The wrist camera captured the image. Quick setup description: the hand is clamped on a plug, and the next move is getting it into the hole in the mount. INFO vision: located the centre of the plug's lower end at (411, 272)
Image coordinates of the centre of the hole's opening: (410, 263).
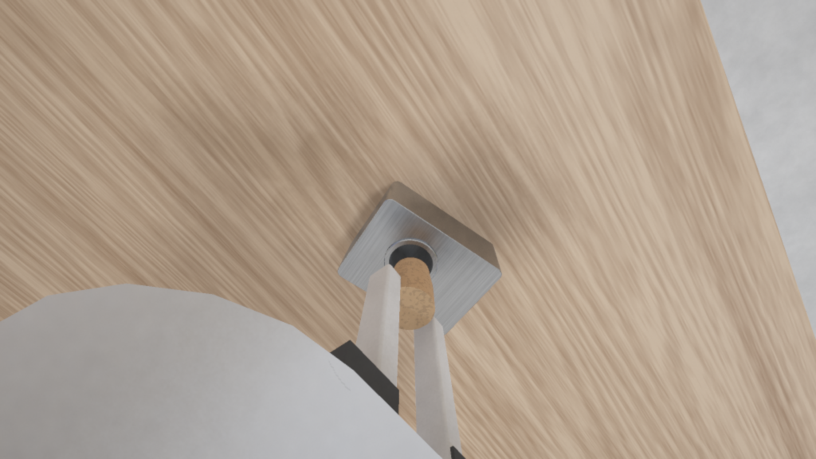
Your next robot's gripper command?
Shift the plug 0.8 mm left and 0.9 mm to the near side. Then slide it straight in.
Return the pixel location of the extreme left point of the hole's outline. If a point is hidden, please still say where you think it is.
(388, 260)
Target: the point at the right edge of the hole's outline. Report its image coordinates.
(432, 267)
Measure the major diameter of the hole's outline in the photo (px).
44
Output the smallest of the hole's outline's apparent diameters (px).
38
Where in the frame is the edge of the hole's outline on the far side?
(408, 282)
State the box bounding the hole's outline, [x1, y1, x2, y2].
[388, 244, 432, 282]
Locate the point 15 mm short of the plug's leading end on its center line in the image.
(409, 292)
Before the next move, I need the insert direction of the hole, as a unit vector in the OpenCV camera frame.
[0.08, -0.42, 0.91]
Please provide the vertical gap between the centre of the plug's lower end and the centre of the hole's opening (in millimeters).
6.3
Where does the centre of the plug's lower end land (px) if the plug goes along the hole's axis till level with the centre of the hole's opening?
(412, 265)
